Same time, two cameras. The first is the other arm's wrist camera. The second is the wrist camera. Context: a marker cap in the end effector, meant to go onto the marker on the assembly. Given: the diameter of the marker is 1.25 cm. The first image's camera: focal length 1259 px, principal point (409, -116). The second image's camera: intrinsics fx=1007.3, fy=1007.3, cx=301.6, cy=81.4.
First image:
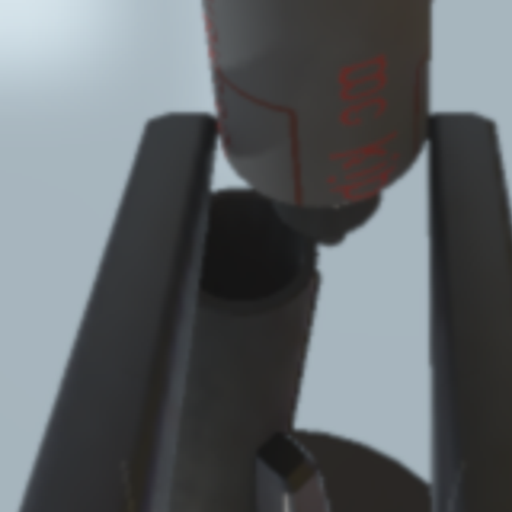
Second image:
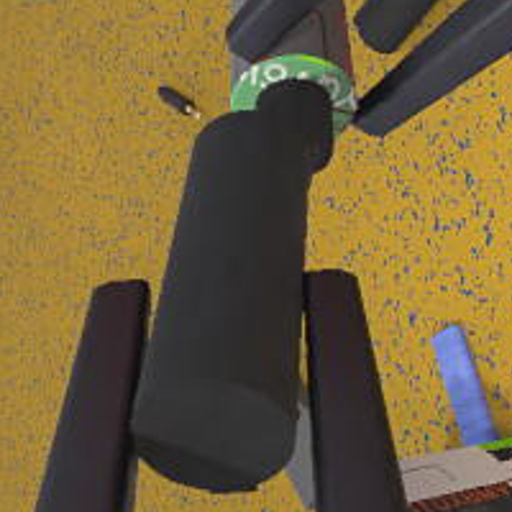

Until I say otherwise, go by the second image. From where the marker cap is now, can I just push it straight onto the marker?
Not yet. Tilt the marker cap's rear end 5° to the right and 8° away from the viewer, pivoting on its leading end. Move the marker cap 6.6 mm to the right and 6.7 mm away from the viewer. Then slide it straight on.
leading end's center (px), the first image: (241, 246)
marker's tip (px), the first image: (329, 232)
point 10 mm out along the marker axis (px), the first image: (332, 287)
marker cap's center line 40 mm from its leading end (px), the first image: (214, 454)
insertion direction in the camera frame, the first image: [0.01, -0.79, -0.62]
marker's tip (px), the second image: (298, 183)
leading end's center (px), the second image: (251, 158)
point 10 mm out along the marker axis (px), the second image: (301, 235)
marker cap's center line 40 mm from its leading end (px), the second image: (220, 378)
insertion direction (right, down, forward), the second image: [-0.04, -0.63, 0.77]
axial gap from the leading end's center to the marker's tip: 1.4 mm
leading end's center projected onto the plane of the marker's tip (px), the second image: (251, 151)
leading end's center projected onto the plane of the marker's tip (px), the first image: (240, 238)

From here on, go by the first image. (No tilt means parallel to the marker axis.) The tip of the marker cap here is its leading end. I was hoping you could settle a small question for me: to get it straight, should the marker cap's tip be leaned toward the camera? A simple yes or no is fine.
Yes
